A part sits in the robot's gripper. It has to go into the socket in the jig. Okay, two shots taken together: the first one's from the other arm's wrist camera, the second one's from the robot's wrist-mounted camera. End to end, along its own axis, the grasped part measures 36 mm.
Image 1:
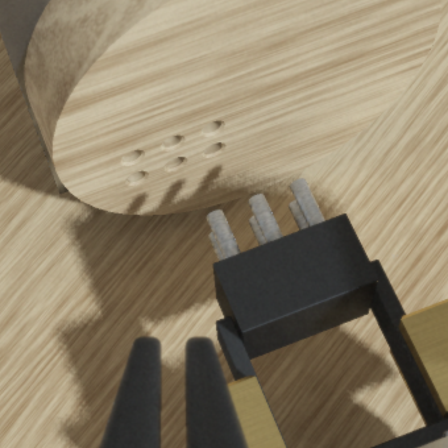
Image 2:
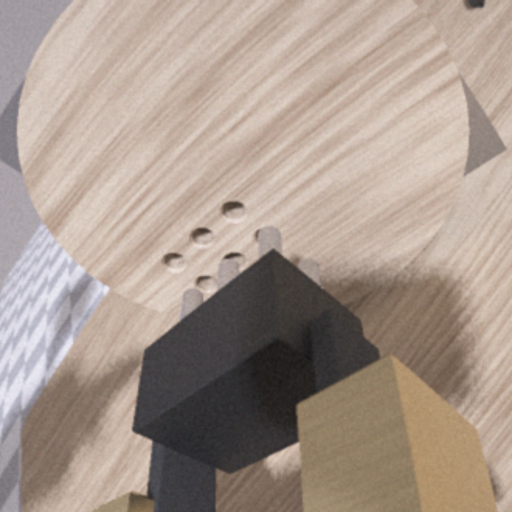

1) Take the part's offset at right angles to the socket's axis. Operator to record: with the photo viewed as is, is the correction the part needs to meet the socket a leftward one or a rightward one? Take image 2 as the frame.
Leftward
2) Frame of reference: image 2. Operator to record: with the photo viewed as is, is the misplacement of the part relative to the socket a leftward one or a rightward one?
Rightward
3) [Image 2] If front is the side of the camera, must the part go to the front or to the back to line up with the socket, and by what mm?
To the back, 12.5 mm.
